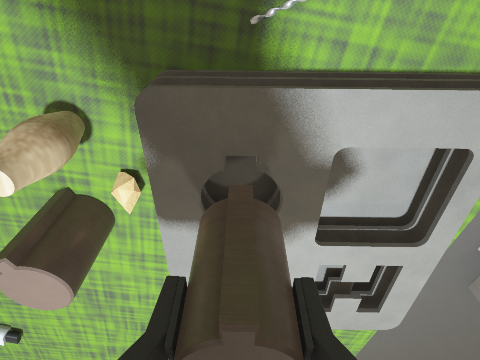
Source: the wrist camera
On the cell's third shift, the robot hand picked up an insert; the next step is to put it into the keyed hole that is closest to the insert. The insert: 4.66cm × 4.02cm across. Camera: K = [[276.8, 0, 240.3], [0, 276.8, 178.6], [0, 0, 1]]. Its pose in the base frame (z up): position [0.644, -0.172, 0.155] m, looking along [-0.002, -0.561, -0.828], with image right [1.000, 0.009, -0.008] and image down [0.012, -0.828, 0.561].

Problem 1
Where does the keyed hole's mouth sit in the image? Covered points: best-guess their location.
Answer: [240, 202]

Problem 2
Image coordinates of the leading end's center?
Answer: [240, 227]

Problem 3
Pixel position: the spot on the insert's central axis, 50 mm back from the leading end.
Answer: [239, 330]

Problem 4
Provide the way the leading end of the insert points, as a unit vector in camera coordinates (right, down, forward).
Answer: [0.01, -0.56, 0.83]

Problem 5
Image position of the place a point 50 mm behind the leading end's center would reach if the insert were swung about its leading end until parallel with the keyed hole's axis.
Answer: [239, 330]

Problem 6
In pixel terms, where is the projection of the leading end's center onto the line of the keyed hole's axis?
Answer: [240, 232]

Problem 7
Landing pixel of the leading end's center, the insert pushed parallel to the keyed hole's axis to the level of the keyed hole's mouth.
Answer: [241, 197]

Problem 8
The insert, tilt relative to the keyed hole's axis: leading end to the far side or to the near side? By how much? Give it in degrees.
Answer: 0.0 deg

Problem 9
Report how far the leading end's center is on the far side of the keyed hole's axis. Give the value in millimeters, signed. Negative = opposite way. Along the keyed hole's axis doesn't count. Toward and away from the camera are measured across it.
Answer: -3

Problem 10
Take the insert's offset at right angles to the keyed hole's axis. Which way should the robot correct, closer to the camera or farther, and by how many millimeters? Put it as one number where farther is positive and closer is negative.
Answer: +3 mm

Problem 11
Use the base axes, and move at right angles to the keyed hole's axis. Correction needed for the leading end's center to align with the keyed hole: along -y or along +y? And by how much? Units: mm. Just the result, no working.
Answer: -y, 3 mm

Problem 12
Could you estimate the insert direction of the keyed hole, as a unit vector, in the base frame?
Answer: [0.00, 0.00, -1.00]

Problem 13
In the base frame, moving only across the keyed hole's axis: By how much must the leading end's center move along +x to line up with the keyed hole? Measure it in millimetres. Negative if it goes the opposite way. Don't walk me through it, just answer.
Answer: 0

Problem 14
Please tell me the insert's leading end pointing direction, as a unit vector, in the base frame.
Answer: [0.00, 0.00, -1.00]
